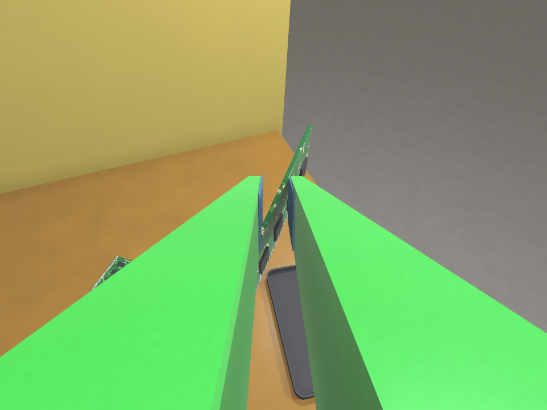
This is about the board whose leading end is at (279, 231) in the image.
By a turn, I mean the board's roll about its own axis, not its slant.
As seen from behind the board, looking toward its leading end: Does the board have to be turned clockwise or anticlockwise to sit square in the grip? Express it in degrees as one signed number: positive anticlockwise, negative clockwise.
+22
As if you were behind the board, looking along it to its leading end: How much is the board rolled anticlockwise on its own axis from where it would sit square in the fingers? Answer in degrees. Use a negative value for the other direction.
-22
